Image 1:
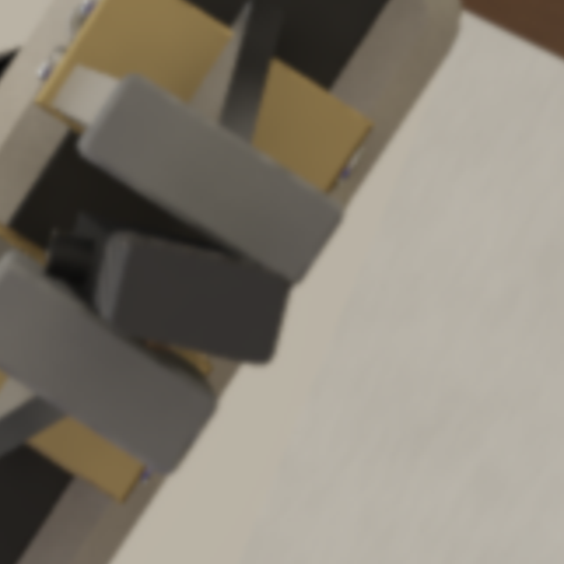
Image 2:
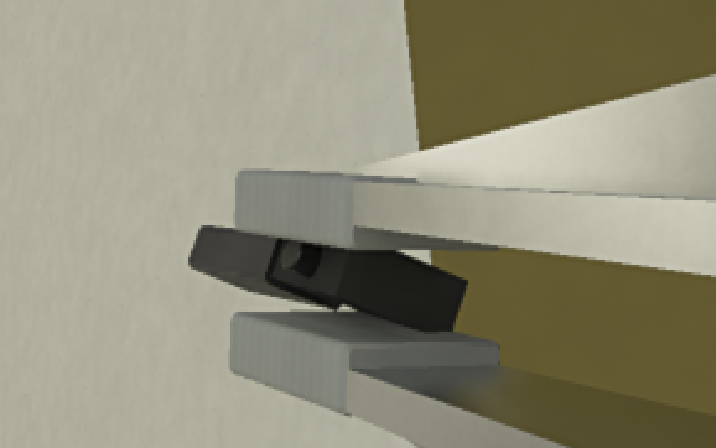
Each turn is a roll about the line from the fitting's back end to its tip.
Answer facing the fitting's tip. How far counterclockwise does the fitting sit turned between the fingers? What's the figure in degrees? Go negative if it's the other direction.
20
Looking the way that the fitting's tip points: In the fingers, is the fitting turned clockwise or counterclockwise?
Clockwise
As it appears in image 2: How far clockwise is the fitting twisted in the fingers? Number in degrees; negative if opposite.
20
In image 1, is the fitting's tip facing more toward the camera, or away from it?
Toward
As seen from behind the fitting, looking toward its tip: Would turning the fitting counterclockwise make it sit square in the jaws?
Yes
